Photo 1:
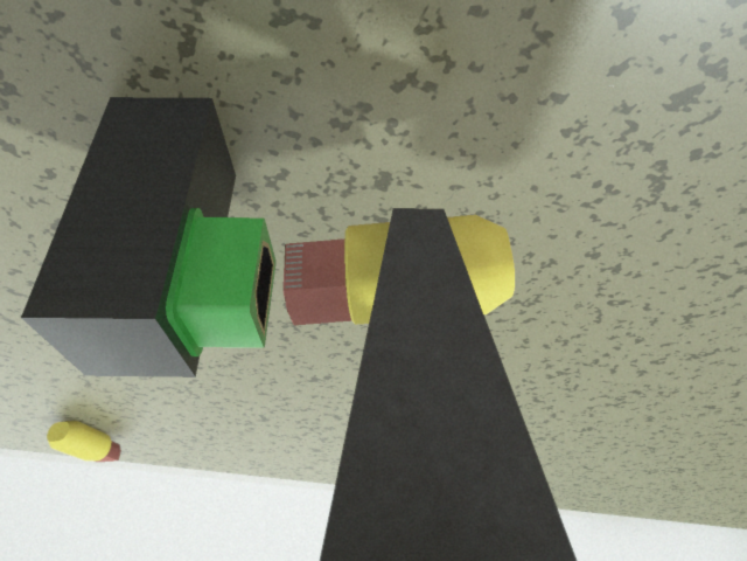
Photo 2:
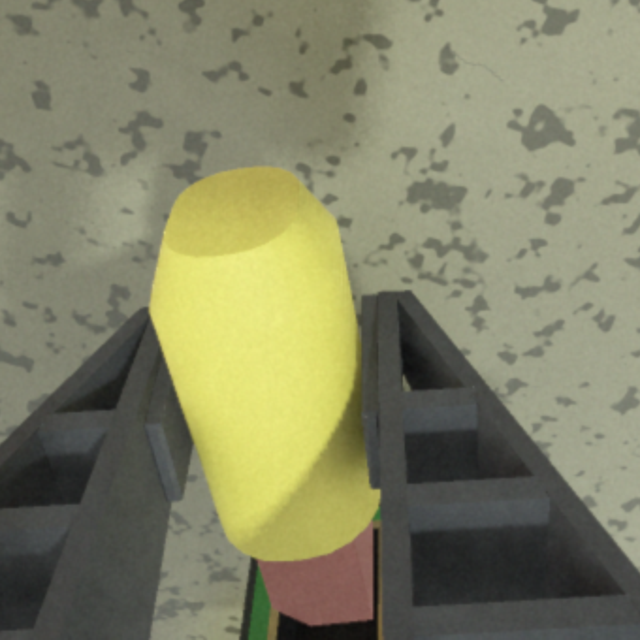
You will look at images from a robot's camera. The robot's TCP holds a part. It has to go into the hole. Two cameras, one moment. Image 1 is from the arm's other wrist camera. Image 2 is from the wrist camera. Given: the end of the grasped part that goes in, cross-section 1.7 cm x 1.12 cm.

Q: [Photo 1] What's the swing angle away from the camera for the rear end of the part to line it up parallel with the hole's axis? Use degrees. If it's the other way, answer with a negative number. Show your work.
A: If it were straight, the part would be seen about 81° from end-on
It's seen about 79° from end-on
Its rear end leans 81 - 79 = 2° closer to the camera, so its leading end points farther from the camera
Final answer: 2
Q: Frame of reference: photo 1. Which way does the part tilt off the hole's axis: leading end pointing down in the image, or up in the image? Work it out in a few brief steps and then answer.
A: Leading end at (289, 280)
30 mm back along its center line: (423, 269)
If it were straight, that would be at (424, 281)
The difference has a component of 12.5 px up in the image
At about 4.53 px/mm, that's 12.5 / 4.53 = 2.8 mm
Its rear end leans asin(2.8 / 30) = 5° that way, so its leading end points down in the image
Final answer: down
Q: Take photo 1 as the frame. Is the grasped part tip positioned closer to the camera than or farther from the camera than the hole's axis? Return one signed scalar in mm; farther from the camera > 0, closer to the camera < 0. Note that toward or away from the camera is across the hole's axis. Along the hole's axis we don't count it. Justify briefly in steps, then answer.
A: Photo 1: leading end at (289, 280), hole at (264, 283)
Photo 2: leading end at (325, 558), hole at (329, 593)
Let g be the gap along the axis, d the offset away from photo 1's camera, and s the offset downward in photo 1
s ≈ -0.8 mm
In photo 1 it looks 5.5 mm out along the axis: 0.98 g + 0.21 d = 5.5
In photo 2 it looks 0.1 mm across the axis (right is positive): 0.94 d + 0.35 s = 0.1
Solving: g = 5.5 mm, d = 0.4 mm
Final answer: 0.4
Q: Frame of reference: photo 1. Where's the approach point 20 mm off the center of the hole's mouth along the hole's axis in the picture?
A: (354, 284)
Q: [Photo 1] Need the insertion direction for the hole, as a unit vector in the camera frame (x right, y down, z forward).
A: [-1.00, -0.01, 0.01]
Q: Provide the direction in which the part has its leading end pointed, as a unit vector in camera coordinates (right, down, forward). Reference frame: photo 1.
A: [-1.00, 0.08, 0.04]
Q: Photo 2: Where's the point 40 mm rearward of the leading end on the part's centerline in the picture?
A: (252, 282)
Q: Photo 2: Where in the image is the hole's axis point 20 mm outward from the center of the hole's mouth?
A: (311, 483)
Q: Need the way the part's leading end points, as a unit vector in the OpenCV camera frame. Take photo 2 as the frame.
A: [0.14, 0.86, 0.49]
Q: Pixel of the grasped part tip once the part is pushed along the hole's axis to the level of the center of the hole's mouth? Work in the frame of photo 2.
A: (329, 586)
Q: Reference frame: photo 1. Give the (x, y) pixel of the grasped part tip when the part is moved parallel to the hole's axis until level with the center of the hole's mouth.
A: (264, 279)
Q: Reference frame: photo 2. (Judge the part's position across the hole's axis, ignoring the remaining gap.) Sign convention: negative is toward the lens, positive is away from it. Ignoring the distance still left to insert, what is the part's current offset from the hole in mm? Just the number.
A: 0.9
